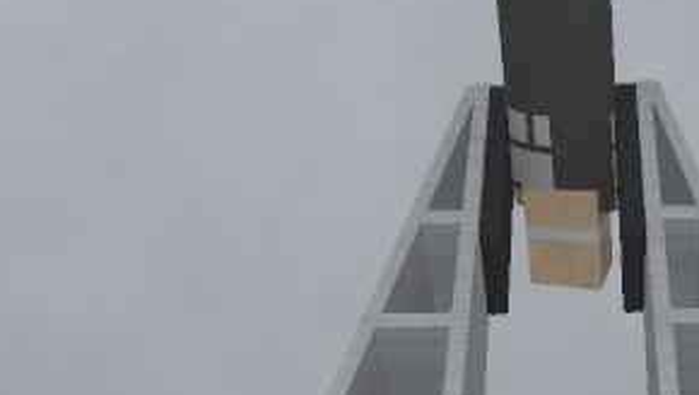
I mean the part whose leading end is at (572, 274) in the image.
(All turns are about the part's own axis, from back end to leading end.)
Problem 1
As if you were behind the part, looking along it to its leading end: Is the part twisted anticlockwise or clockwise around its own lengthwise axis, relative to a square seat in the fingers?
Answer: clockwise
